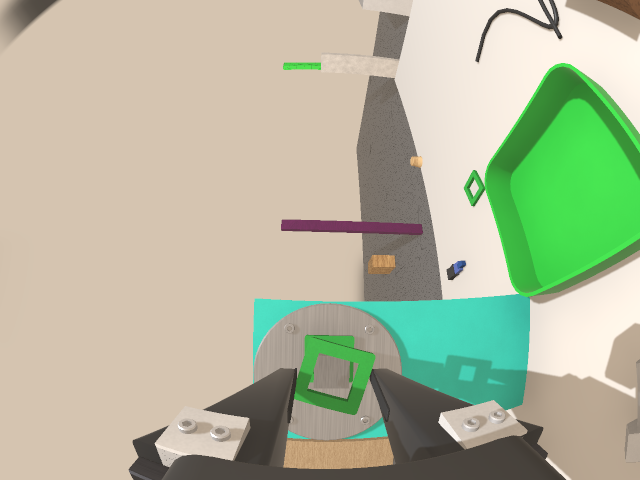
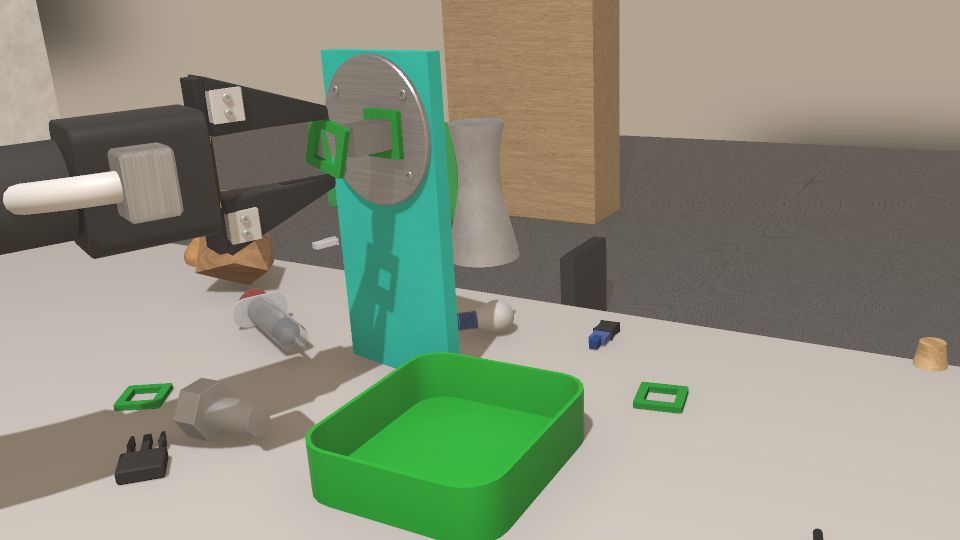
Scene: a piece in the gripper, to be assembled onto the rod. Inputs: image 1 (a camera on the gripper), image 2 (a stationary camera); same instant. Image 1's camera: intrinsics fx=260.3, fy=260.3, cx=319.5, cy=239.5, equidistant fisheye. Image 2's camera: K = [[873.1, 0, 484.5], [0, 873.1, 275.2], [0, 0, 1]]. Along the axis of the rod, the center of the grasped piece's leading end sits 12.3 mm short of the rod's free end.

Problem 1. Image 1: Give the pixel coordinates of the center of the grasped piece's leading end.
(333, 375)
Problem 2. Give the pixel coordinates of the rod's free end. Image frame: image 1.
(331, 372)
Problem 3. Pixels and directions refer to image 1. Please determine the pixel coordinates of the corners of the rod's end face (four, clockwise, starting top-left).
(314, 355), (350, 355), (348, 388), (313, 388)
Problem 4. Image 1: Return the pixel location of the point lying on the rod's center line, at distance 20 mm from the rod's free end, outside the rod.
(334, 385)
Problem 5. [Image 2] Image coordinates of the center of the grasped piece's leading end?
(330, 145)
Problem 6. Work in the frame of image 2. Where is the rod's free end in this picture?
(344, 141)
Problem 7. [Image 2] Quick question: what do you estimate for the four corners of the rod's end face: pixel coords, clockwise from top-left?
(333, 126), (352, 128), (355, 157), (336, 155)
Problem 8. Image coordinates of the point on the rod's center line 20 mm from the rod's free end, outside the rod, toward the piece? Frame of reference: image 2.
(317, 147)
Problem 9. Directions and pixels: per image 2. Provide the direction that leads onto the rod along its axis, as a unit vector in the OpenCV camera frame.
[0.66, -0.28, 0.70]
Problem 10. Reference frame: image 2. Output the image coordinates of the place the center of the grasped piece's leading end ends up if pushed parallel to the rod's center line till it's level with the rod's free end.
(346, 142)
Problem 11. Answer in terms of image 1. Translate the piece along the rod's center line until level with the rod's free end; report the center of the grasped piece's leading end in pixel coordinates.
(331, 368)
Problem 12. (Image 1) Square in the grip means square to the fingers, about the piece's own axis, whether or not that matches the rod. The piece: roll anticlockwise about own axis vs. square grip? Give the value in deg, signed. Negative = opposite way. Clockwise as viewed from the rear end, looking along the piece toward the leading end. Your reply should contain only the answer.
-15.4
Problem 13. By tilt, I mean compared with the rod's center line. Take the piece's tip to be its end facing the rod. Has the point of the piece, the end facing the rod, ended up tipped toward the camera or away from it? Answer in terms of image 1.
Away from it
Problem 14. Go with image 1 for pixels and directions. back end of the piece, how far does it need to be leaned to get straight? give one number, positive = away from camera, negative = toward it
+3.3°
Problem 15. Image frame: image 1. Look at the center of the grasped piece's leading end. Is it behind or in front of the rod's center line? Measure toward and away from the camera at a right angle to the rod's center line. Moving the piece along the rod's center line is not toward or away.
In front
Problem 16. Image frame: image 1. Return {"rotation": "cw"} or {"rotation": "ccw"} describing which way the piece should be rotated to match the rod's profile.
{"rotation": "ccw"}
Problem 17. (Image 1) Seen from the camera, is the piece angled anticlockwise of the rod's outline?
No
